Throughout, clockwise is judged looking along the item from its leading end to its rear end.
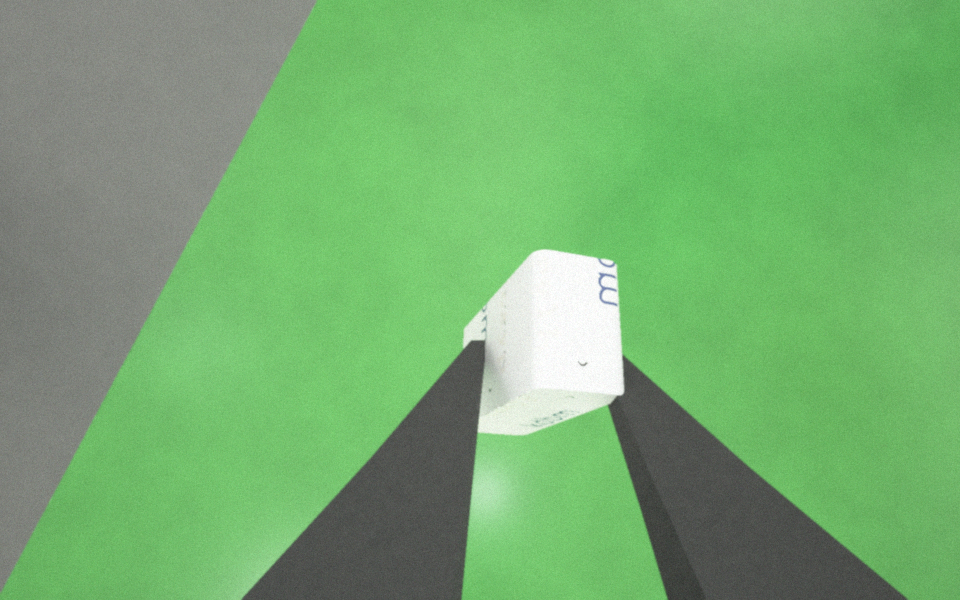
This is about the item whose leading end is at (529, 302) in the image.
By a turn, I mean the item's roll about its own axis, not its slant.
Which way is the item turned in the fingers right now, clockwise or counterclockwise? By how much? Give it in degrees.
Counterclockwise, 19°
